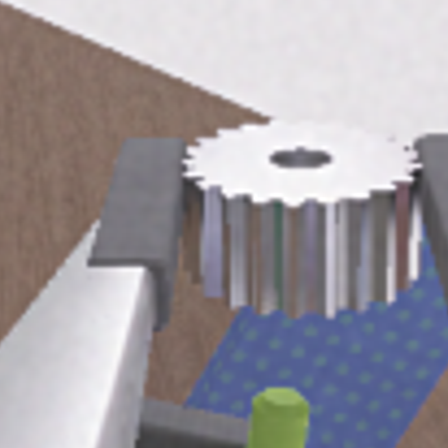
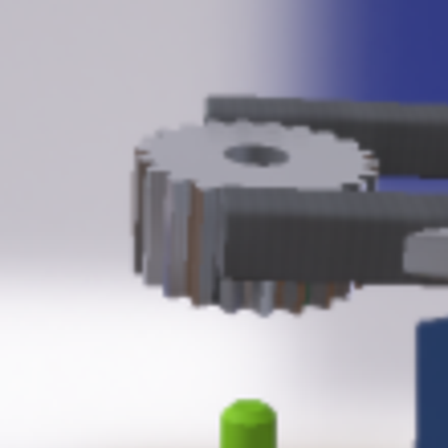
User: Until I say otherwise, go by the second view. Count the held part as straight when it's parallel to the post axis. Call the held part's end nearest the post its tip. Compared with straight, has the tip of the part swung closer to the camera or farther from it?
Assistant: farther
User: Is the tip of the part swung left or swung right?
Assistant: It's swung left.
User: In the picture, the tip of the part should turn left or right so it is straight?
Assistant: right
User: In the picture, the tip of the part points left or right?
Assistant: left
